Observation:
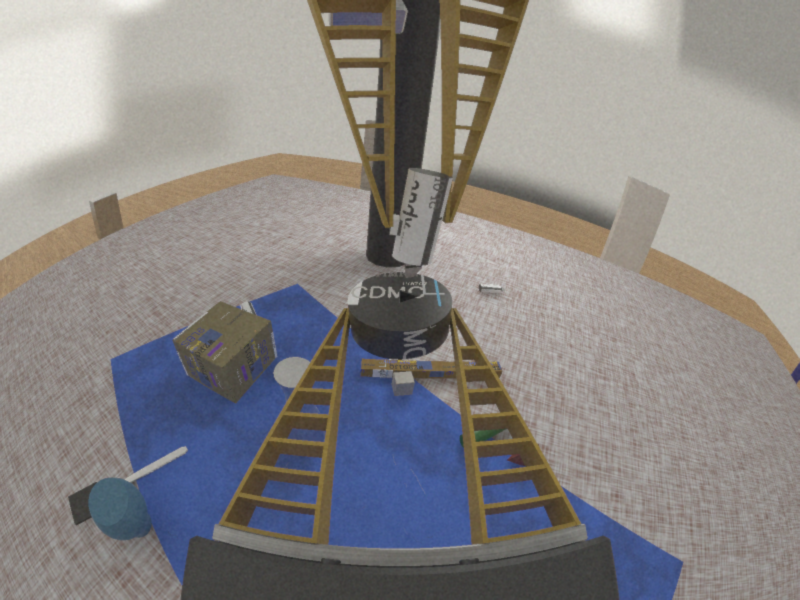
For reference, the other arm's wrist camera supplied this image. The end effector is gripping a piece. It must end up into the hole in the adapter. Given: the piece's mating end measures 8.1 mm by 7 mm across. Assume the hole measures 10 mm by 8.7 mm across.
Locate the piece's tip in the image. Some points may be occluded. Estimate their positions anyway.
(408, 276)
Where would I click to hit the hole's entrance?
(406, 295)
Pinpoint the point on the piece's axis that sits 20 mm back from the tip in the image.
(418, 230)
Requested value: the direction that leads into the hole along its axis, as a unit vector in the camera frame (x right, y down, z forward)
[0.00, 0.83, 0.56]
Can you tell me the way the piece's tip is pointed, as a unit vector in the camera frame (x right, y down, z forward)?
[-0.18, 0.82, 0.54]
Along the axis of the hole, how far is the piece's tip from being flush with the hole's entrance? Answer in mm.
16.5 mm
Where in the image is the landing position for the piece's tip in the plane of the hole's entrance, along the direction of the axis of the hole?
(407, 309)
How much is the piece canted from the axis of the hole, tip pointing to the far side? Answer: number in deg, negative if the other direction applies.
-1
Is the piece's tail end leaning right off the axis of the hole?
Yes
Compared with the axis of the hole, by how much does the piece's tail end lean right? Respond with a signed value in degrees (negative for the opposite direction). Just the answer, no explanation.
+10
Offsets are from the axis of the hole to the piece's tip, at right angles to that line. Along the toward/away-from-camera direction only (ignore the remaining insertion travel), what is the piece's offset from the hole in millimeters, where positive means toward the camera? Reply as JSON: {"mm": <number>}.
{"mm": 10.5}
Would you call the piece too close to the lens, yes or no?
Yes
